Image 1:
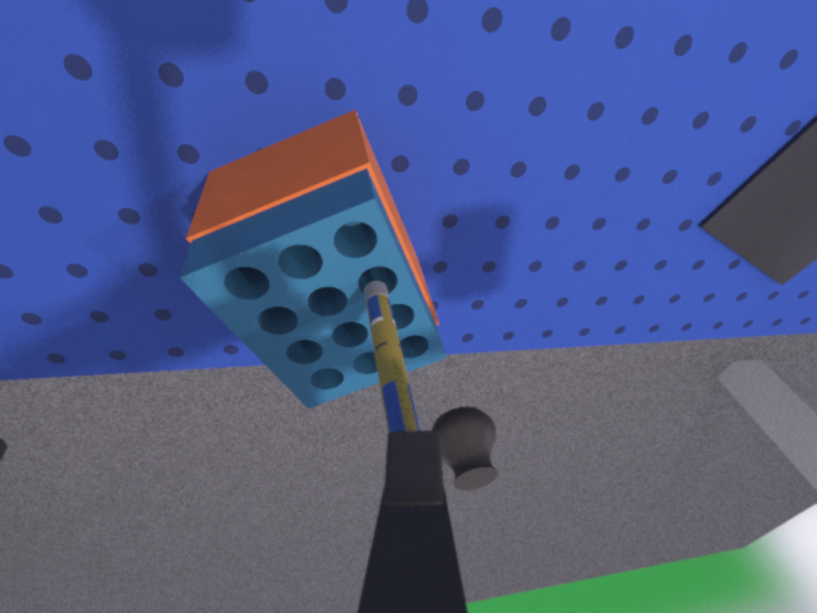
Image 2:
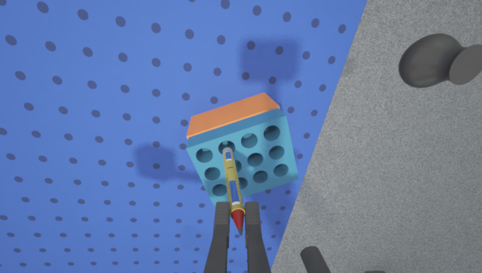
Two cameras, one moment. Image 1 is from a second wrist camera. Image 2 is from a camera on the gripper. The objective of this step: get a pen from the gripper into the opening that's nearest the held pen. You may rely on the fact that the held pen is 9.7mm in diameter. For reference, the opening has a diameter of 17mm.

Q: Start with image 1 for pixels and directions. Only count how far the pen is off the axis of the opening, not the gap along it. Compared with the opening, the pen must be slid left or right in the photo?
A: Right
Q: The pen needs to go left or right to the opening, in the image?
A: Right
